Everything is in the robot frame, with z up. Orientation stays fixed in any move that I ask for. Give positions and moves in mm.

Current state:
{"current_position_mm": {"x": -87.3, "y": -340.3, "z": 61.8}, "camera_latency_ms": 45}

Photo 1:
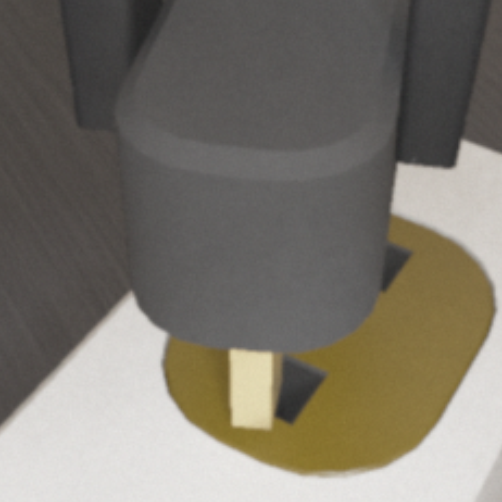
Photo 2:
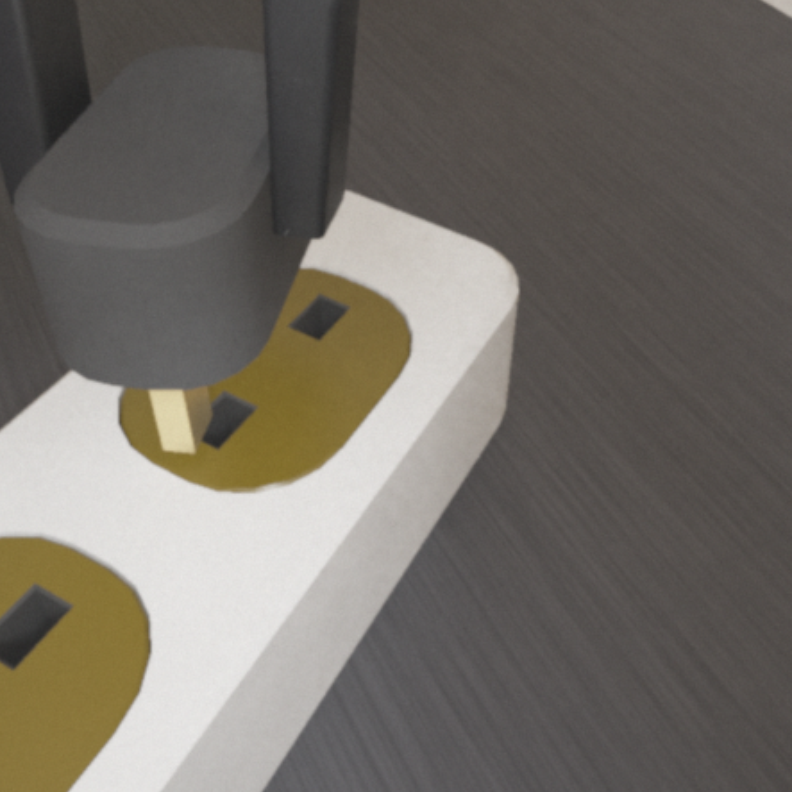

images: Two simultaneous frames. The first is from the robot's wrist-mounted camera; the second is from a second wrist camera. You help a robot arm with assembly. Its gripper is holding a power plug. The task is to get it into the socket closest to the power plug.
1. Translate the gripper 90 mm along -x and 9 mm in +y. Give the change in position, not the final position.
{"x": -90.0, "y": 9.0, "z": 0.0}
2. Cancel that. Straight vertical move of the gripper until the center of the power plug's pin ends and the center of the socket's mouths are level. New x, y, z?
{"x": -87.3, "y": -340.3, "z": 61.0}
